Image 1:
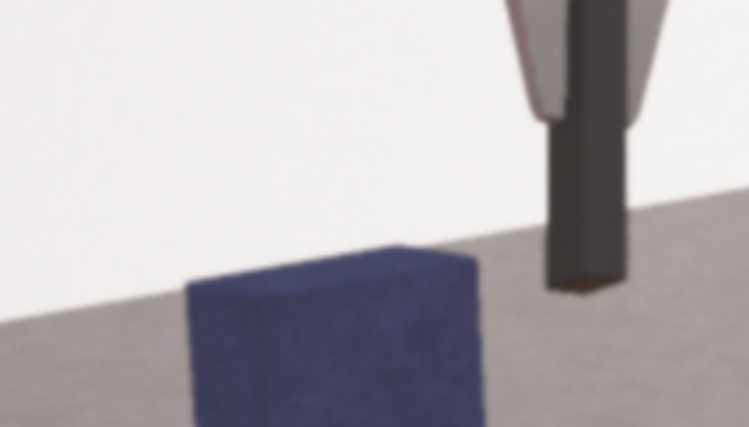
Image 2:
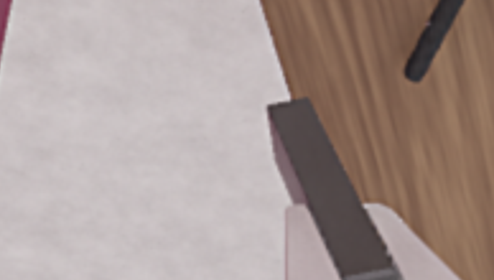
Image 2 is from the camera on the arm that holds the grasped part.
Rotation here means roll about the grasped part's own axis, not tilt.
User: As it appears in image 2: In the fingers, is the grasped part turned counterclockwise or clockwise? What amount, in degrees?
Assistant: Counterclockwise, 12 degrees
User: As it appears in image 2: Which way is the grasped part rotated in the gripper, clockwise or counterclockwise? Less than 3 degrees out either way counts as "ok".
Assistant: Counterclockwise
